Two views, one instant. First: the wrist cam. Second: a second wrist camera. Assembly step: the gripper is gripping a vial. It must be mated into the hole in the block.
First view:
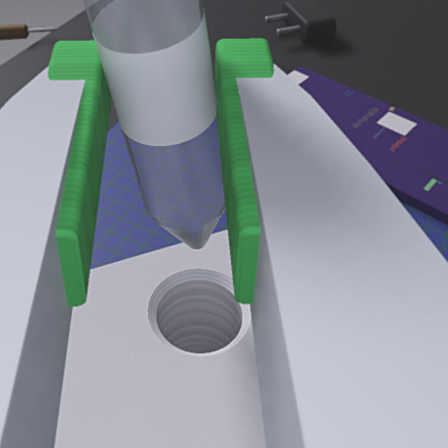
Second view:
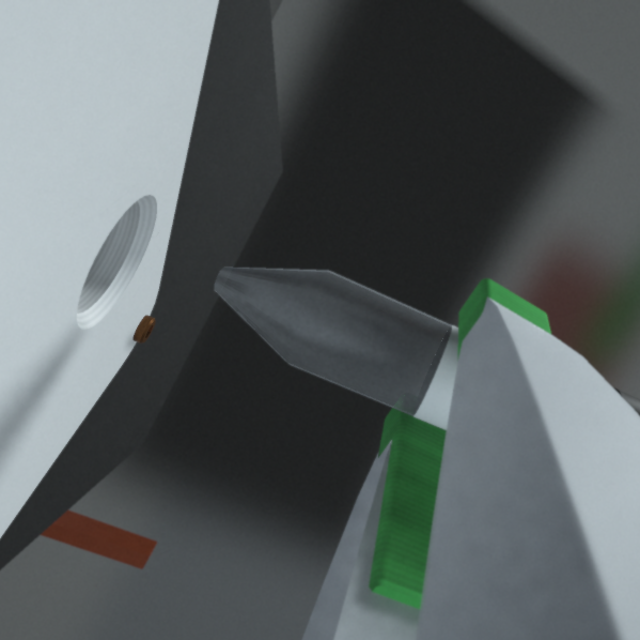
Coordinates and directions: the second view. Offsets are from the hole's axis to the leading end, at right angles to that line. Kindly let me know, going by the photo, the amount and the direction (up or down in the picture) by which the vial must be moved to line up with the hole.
Down, 4.3 mm
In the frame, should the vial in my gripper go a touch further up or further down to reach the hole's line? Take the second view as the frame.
down
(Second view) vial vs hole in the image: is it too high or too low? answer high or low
high
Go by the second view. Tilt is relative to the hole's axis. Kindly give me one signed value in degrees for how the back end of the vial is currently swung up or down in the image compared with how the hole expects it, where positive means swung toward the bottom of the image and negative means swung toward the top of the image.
-4°
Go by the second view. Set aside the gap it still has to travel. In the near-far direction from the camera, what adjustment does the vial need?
Move it nearer the camera.
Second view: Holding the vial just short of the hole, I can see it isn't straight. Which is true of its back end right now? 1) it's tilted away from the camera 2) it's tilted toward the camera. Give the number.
2
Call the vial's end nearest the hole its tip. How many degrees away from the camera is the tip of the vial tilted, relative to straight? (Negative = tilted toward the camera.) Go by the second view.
10°
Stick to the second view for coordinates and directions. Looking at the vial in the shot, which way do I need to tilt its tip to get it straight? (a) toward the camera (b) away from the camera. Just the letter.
a
